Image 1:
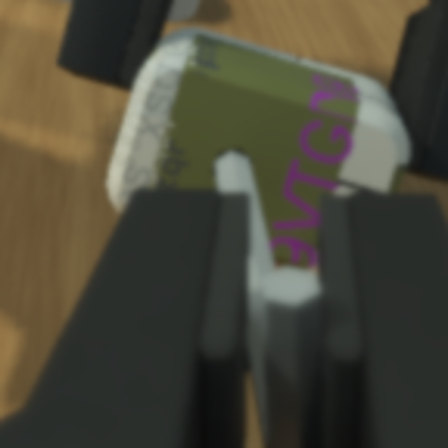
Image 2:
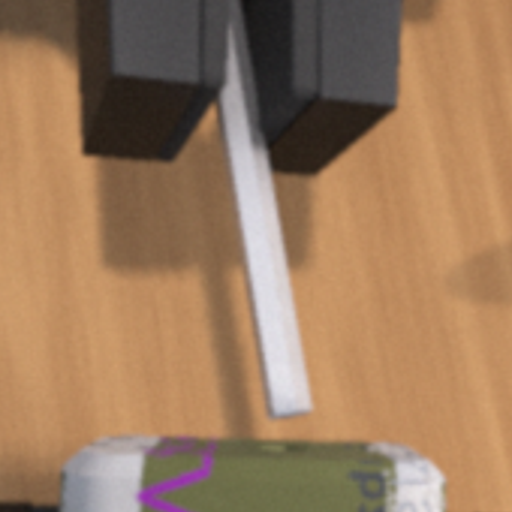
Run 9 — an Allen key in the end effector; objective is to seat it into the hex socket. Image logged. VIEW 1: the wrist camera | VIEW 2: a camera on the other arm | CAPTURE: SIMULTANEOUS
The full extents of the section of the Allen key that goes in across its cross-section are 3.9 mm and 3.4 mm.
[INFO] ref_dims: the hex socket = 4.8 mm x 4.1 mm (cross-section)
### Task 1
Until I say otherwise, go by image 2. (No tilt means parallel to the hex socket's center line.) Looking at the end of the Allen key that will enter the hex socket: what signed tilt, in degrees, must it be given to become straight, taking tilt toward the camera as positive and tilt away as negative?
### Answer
-8°

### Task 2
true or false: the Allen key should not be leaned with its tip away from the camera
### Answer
false

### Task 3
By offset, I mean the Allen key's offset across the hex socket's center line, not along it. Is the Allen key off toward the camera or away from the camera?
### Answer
toward the camera

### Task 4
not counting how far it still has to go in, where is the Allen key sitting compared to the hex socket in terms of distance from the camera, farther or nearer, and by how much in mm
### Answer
nearer, 1.0 mm

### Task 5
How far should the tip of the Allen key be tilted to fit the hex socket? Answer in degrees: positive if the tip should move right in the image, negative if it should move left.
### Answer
-11°

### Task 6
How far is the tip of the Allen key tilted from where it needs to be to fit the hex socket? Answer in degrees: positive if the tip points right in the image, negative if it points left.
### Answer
+11°

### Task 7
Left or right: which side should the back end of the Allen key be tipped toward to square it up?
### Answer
Right
